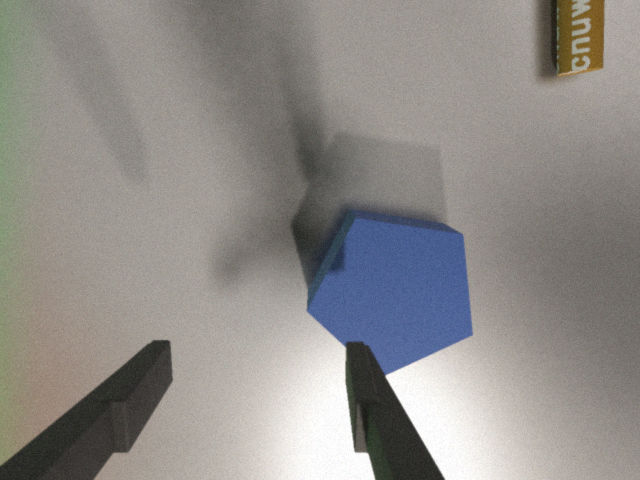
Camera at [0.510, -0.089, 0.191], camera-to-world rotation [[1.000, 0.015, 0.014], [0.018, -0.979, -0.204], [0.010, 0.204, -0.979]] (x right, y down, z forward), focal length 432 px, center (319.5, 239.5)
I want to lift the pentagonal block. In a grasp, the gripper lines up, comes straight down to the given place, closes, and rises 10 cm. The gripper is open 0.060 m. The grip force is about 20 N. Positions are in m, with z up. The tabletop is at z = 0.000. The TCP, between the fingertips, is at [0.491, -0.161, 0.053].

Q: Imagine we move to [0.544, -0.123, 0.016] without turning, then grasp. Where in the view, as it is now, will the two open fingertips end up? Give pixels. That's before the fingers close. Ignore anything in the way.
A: [323, 235] and [468, 236]

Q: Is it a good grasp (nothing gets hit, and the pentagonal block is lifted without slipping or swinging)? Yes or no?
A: Yes

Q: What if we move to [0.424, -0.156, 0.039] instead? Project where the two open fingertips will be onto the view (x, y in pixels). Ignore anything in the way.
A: [1, 327] and [162, 328]

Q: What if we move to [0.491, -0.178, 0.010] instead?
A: [204, 350] and [337, 350]

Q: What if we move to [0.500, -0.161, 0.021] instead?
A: [218, 325] and [361, 326]

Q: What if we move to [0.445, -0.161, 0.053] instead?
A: [36, 359] and [210, 360]

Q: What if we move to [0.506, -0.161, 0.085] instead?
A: [186, 417] and [404, 418]

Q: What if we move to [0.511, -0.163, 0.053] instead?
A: [228, 365] and [400, 366]
